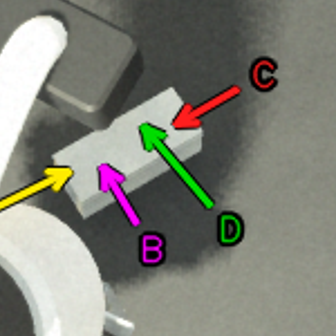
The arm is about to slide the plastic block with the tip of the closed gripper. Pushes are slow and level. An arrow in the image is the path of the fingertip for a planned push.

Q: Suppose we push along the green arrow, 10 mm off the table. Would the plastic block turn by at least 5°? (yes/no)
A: yes
